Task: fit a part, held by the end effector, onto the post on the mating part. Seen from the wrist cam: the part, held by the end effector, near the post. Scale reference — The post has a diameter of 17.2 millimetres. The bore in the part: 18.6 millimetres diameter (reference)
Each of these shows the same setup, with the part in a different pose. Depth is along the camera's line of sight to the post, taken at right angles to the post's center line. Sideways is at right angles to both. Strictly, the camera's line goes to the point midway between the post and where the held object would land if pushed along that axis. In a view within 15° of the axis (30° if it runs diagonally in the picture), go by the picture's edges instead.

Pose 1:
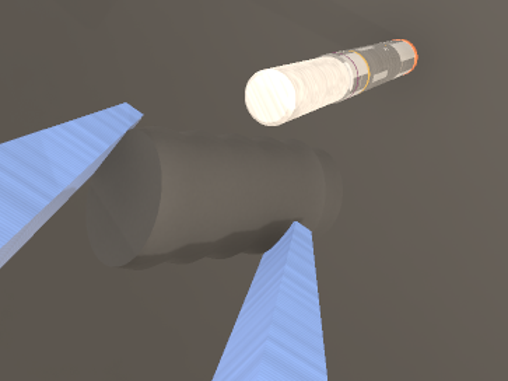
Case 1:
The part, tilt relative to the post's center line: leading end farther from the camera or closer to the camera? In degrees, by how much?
closer, 9°

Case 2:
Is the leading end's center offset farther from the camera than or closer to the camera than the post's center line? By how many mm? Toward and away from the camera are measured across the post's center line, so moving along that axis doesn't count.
closer, 8 mm

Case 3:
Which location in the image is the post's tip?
(267, 98)

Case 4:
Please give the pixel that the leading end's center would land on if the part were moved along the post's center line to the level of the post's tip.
(329, 177)

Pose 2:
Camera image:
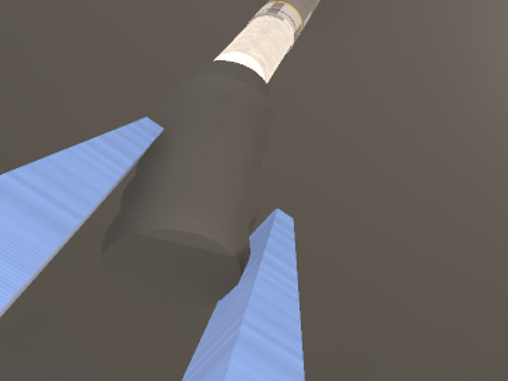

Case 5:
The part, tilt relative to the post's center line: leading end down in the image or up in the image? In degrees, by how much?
up, 16°

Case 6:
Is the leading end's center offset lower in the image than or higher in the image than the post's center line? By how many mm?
higher, 4 mm

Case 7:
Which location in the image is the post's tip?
(235, 80)

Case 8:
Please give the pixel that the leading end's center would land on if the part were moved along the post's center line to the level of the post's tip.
(246, 68)

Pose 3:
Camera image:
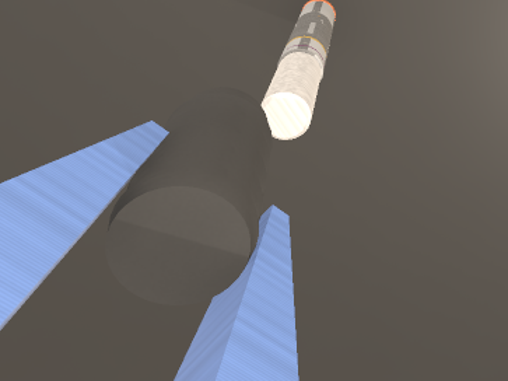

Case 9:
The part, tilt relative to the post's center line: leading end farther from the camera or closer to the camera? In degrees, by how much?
farther, 4°

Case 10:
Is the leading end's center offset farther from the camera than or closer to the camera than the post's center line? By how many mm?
closer, 5 mm

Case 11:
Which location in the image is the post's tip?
(284, 118)

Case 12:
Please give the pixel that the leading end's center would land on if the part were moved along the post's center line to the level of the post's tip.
(245, 89)

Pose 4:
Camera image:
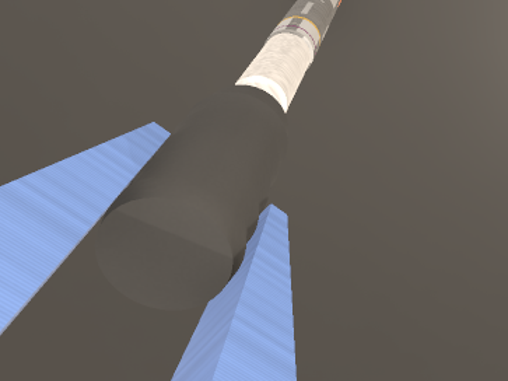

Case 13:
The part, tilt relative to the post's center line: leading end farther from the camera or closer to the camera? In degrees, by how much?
0°

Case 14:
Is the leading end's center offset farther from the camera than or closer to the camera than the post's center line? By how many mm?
0 mm

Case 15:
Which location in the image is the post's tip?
(256, 104)

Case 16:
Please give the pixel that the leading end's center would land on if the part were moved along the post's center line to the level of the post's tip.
(256, 104)

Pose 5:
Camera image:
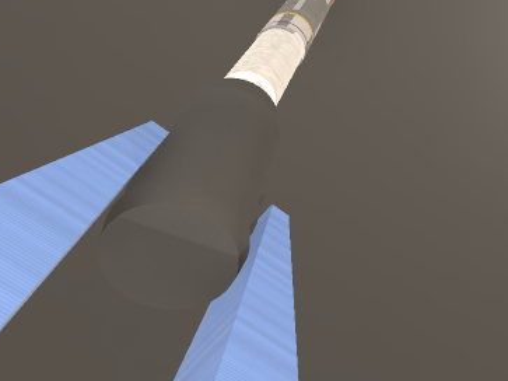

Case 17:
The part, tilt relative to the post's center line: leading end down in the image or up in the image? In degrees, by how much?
up, 3°

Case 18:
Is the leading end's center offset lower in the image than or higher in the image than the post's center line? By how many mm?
0 mm

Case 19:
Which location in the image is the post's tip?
(244, 100)

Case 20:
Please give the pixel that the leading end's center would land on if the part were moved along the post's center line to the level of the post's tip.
(244, 100)

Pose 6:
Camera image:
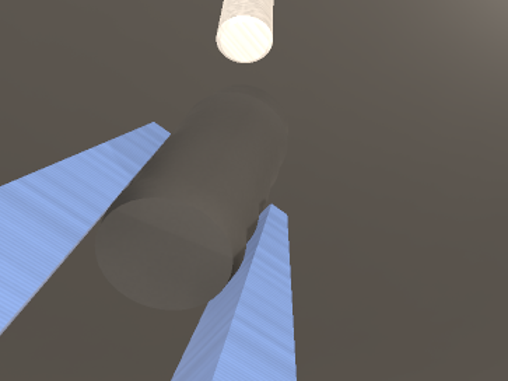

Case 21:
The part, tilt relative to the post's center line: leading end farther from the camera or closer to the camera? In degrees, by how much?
farther, 8°

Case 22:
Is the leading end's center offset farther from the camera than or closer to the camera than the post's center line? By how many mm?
farther, 8 mm

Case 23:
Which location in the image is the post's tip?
(244, 42)

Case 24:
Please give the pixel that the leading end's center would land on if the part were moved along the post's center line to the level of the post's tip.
(250, 63)

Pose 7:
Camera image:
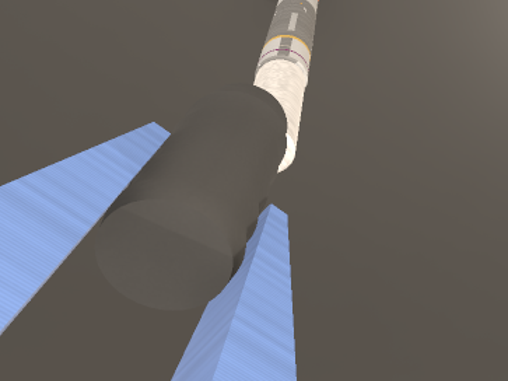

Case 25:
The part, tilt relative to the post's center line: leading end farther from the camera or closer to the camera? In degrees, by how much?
farther, 3°

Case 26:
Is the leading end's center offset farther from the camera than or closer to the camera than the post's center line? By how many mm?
closer, 10 mm

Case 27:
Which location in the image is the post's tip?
(264, 153)

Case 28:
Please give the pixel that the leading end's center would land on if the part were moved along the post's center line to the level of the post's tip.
(245, 118)

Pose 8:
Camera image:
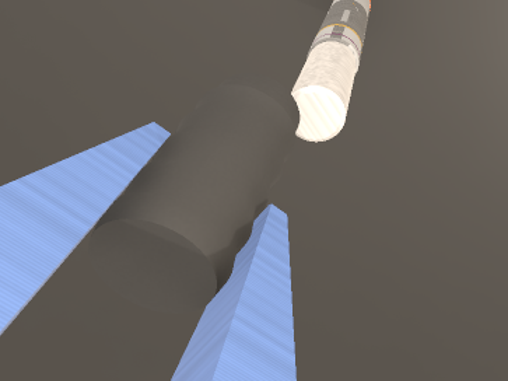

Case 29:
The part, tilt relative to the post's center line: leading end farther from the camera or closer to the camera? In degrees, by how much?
closer, 13°

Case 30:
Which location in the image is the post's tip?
(314, 116)

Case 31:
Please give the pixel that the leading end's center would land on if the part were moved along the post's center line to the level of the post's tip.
(261, 103)
